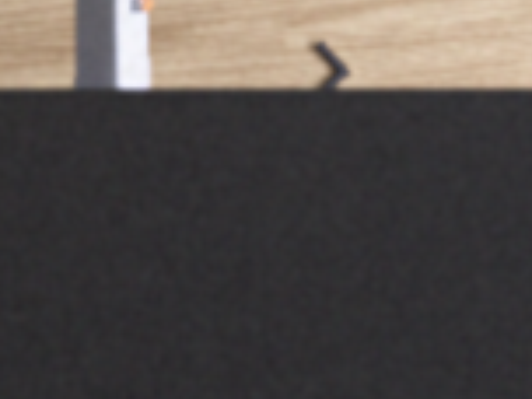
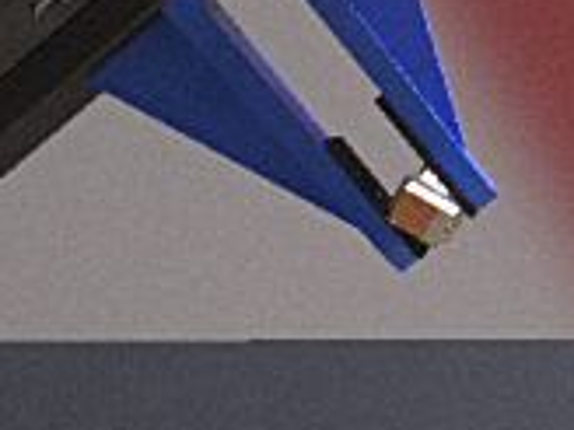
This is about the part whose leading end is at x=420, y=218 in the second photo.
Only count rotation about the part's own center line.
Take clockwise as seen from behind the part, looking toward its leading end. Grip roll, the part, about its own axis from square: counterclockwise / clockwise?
Clockwise

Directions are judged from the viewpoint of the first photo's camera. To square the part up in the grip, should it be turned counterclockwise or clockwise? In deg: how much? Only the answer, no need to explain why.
20.2° counterclockwise

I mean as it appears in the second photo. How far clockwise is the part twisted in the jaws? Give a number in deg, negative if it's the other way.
-20.2

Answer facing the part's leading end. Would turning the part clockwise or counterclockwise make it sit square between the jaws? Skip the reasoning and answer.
Clockwise

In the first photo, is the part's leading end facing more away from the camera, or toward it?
Away
